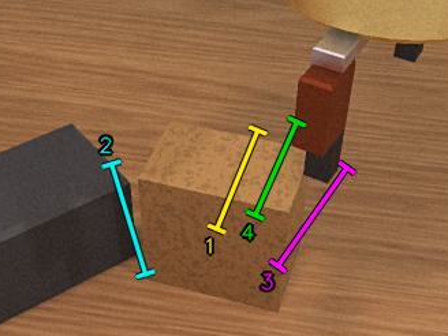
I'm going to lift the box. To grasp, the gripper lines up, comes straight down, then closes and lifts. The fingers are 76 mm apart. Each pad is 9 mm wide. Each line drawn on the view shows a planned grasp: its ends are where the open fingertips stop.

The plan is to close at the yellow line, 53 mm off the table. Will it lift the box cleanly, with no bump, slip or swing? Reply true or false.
true
